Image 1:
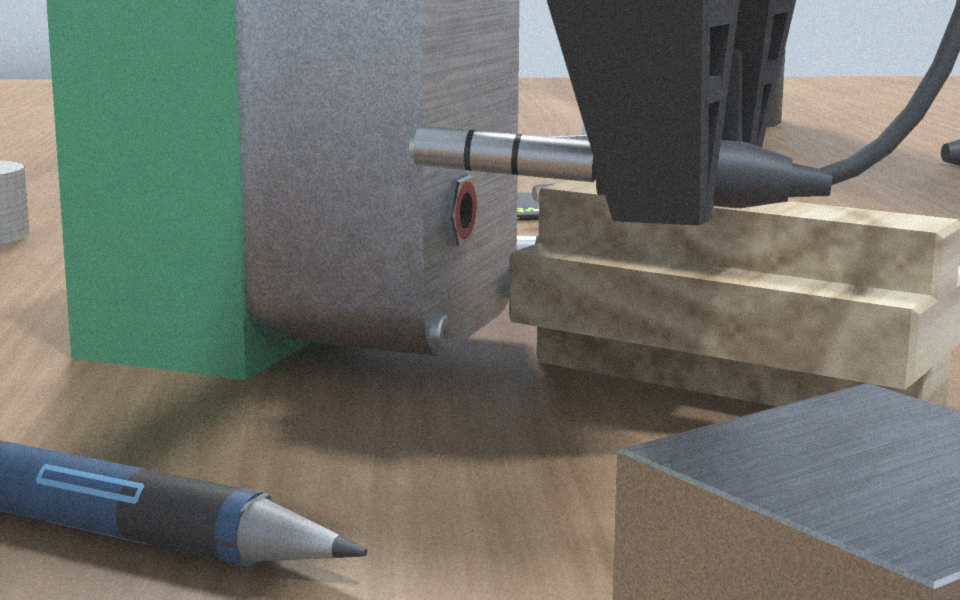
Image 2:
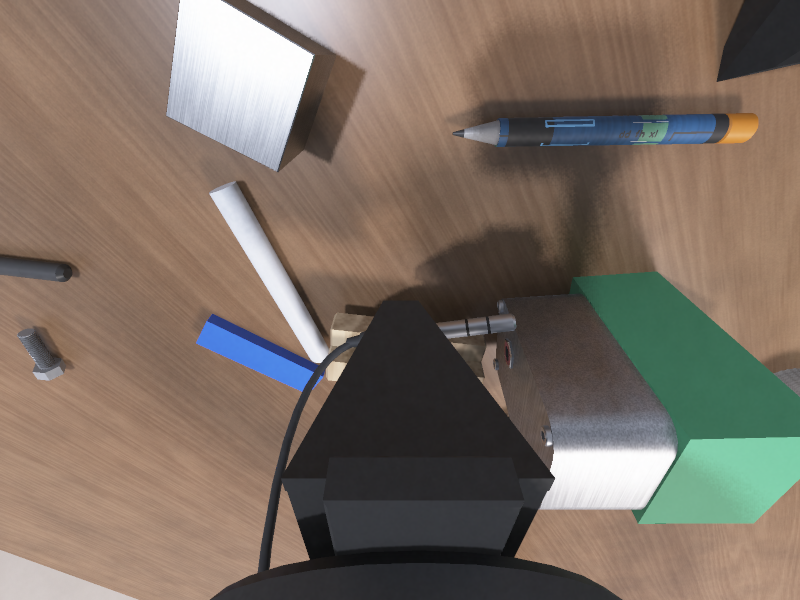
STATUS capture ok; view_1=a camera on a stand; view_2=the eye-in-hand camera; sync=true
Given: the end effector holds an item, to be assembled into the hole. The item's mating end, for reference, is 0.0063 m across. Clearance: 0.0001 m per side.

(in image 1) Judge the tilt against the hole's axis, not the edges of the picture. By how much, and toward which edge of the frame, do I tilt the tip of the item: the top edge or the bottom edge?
2° toward the bottom edge
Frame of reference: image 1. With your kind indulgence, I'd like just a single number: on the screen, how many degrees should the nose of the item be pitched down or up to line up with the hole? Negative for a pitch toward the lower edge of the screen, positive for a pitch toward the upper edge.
-2°
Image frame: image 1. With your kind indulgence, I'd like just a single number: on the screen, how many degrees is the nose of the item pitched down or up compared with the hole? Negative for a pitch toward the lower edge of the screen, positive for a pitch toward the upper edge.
+2°
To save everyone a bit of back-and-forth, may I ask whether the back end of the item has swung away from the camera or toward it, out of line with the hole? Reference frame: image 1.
Away
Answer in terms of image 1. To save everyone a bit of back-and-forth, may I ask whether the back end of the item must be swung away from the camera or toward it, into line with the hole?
Toward
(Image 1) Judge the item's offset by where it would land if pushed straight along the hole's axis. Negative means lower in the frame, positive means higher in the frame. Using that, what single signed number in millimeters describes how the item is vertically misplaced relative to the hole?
+10.4 mm
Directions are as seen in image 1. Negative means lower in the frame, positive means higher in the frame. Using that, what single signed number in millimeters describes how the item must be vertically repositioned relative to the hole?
-10.4 mm
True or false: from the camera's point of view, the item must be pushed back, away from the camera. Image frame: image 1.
True
